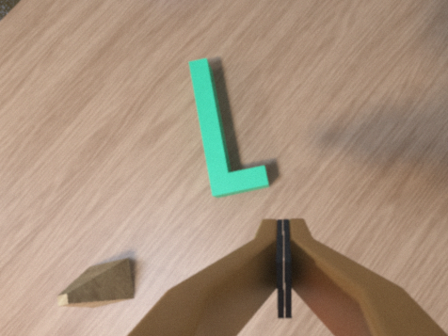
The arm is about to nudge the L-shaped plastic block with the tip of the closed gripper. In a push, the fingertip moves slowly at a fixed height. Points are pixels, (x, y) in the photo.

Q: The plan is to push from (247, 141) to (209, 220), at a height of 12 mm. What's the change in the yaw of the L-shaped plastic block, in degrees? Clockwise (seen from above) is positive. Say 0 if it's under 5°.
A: 31
